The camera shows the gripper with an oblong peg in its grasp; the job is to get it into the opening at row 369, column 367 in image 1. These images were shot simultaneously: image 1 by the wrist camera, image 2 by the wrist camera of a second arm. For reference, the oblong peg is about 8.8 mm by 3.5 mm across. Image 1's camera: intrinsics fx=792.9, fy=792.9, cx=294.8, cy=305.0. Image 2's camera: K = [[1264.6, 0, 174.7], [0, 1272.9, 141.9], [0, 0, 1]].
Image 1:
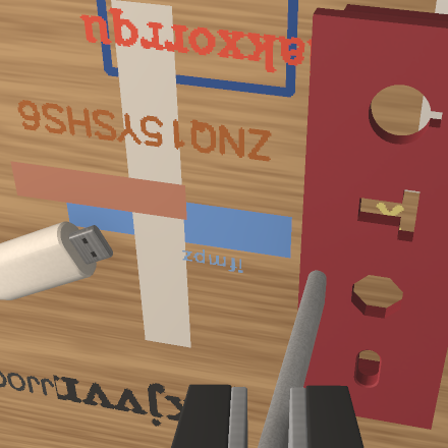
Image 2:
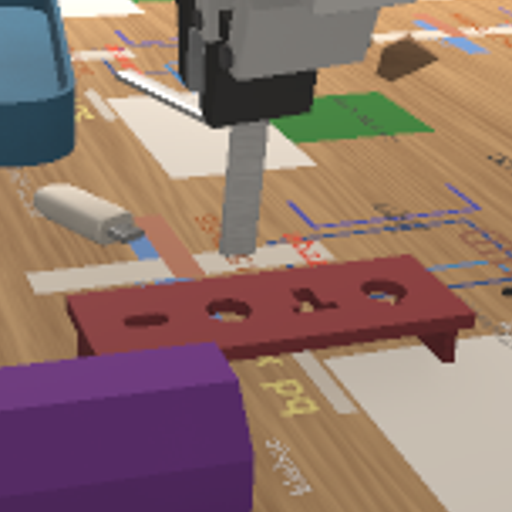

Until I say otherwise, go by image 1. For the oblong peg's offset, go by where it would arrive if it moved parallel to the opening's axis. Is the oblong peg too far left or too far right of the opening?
left
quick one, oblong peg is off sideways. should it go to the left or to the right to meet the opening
to the right
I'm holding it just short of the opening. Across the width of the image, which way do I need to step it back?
To the right.
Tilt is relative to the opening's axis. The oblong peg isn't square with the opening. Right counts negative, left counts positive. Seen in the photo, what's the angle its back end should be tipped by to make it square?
2°
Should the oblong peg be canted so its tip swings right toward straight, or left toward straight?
Right
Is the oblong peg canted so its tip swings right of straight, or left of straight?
Left
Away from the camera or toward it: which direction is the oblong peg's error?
Toward the camera.
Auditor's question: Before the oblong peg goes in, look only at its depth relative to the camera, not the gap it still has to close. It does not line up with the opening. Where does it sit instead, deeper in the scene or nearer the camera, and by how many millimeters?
Nearer the camera, 23.2 mm
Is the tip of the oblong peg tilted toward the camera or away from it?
away
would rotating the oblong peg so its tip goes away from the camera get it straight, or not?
no
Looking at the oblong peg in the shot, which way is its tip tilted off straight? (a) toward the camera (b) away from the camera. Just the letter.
b
